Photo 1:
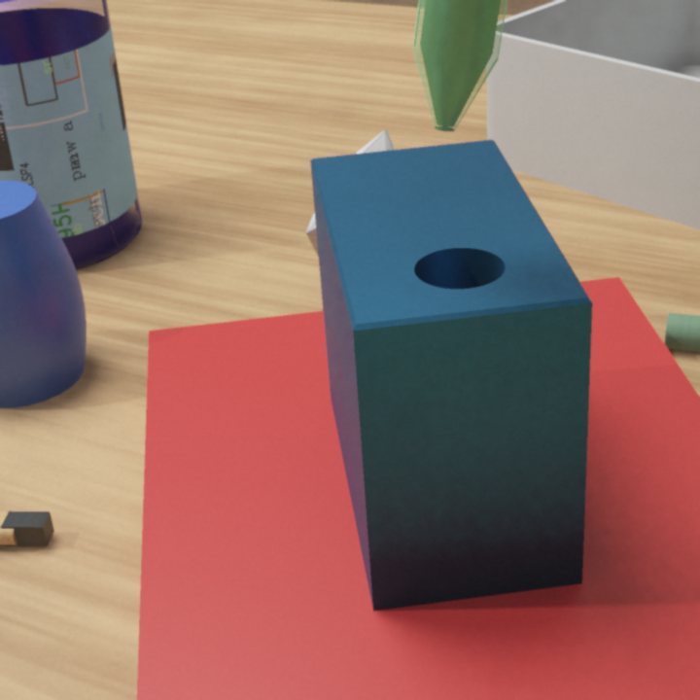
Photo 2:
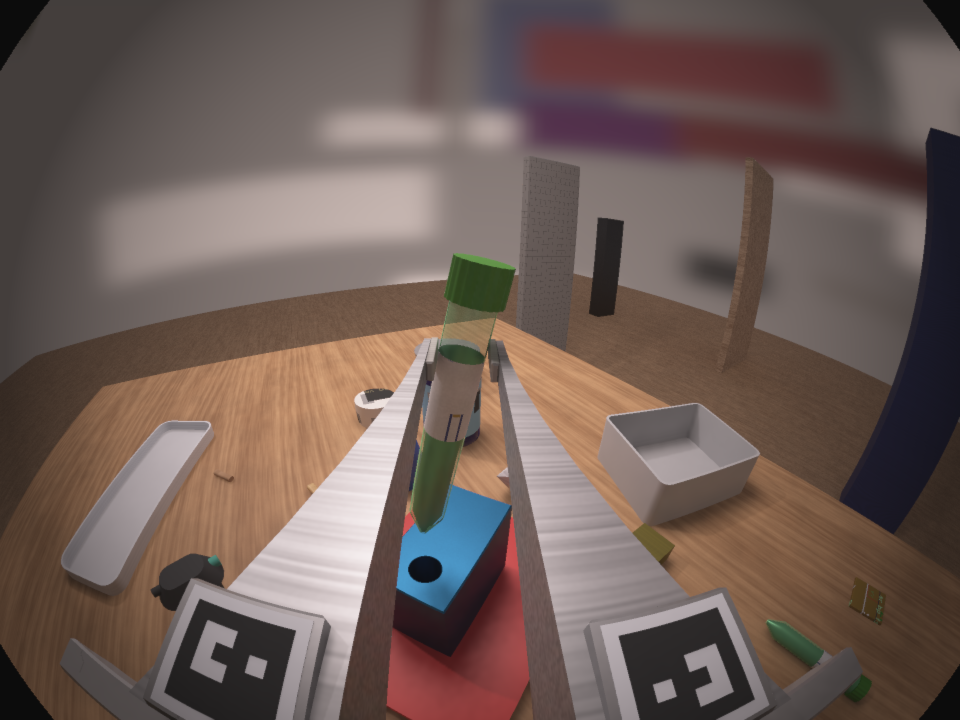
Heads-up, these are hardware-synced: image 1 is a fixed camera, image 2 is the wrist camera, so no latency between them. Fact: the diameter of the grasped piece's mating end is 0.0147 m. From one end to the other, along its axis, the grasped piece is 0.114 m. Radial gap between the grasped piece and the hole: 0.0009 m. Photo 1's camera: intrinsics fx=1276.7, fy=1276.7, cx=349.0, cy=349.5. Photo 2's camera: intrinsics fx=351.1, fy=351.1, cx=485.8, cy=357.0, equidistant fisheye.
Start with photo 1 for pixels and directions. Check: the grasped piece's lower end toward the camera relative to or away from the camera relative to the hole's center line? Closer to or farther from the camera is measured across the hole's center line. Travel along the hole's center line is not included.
away
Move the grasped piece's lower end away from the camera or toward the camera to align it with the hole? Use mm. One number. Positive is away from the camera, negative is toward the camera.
-4.1
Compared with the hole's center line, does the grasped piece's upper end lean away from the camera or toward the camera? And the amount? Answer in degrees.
away, 7°
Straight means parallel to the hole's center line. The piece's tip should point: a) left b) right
b
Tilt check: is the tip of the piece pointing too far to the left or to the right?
left
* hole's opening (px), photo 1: (459, 267)
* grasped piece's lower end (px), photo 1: (444, 129)
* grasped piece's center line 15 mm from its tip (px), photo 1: (457, 43)
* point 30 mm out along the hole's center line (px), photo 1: (456, 110)
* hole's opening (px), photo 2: (425, 569)
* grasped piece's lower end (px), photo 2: (423, 530)
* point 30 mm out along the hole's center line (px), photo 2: (419, 531)
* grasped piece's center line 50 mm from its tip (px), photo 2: (441, 443)
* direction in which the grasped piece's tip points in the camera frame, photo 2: [-0.24, 0.90, 0.36]
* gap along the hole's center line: 25.2 mm
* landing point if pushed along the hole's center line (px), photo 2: (427, 561)
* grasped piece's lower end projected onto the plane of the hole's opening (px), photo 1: (448, 258)
